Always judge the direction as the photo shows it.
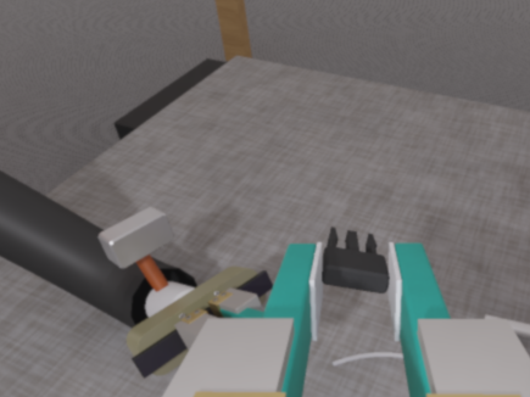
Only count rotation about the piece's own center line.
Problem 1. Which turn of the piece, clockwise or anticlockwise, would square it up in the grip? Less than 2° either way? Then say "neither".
Anticlockwise

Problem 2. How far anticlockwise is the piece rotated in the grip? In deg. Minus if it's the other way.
-13
